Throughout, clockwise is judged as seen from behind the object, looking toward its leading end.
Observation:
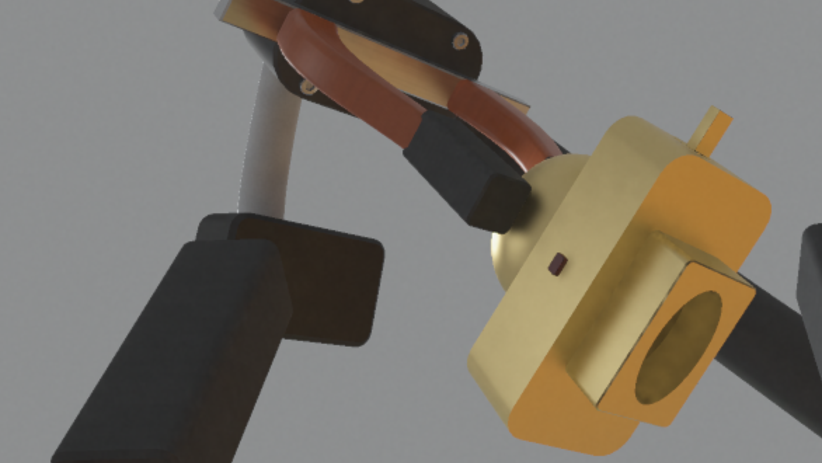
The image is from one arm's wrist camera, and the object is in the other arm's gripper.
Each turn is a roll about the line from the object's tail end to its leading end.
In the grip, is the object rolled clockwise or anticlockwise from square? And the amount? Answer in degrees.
anticlockwise, 3°
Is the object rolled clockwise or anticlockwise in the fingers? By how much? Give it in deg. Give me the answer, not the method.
anticlockwise, 3°
